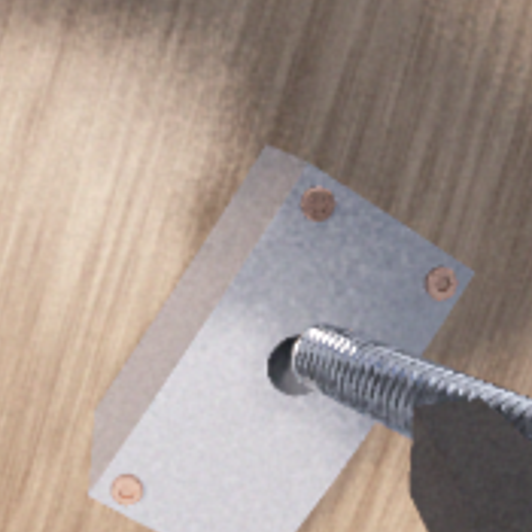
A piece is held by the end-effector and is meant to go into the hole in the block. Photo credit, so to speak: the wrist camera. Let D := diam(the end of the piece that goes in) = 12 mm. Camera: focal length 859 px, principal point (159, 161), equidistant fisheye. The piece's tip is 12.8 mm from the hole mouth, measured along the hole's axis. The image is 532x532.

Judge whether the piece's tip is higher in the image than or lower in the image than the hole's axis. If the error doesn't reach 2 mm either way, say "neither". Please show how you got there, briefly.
Tip at (319, 354), hole at (299, 365)
Gap along the axis ≈ 12.8 mm
Pushed straight in, it lands at (304, 333)
Its miss has a component of 31.9 px toward the top of the picture
Scale that way ≈ 4.99 px/mm
Offset = 31.9 / 4.99 = 6.4 mm
=> Higher

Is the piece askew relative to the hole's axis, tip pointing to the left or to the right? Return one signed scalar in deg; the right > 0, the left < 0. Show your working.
Tip at (319, 354)
20 mm back along its center line: (387, 384)
If it were straight, that would be at (347, 394)
The difference has a component of 41.1 px to the right
At about 6.2 px/mm, that's 41.1 / 6.2 = 6.6 mm
Its rear end leans asin(6.6 / 20) = 19° that way, so its tip points to the left
=> -19
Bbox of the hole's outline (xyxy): [266, 334, 330, 395]
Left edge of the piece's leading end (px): (290, 358)
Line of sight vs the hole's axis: 22°
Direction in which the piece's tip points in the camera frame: [-0.37, -0.05, 0.93]
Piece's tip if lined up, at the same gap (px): (313, 388)
